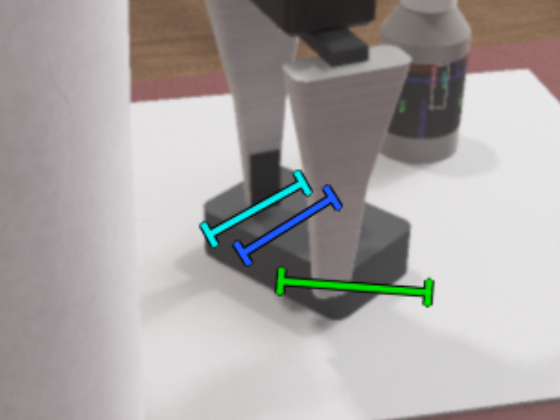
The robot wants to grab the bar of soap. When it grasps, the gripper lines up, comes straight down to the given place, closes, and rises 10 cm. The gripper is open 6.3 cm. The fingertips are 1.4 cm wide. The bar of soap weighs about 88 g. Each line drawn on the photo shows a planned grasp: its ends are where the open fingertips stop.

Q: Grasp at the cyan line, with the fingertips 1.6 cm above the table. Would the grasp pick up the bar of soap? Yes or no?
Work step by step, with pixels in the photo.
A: Open fingertips: (209, 234) and (302, 182)
Way in: clear.
The fingers overlap it by 0.8 cm from their tips.
Width at the pads: 5.3 cm
Once gripped, the pads press on it head-on.
Weight: about 88 g
Center of mass: (305, 238), 2.9 cm horizontally from the middle of where it's gripped
The pads can hold that.
Answer: Yes
